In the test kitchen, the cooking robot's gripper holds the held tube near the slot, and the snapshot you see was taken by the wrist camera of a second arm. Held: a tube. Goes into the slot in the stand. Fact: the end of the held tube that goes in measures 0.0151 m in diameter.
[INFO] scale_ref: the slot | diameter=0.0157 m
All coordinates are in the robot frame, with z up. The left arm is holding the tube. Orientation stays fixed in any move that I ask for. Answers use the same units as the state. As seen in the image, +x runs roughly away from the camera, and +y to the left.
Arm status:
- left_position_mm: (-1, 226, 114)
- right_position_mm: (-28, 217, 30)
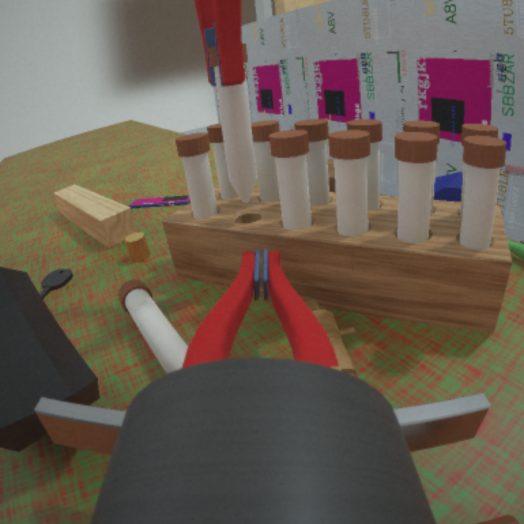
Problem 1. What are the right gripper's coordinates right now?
(-28, 217, 30)
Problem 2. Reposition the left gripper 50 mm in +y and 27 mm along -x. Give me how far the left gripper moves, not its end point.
(-27, 50, 0)
